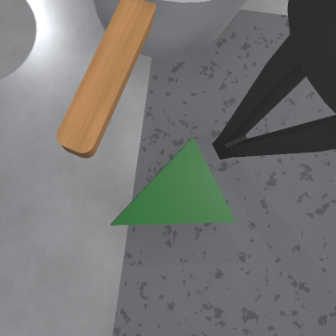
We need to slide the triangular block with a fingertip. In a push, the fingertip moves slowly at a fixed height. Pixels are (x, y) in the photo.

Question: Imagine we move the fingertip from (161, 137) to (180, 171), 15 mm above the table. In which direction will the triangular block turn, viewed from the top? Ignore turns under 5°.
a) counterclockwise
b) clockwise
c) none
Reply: b
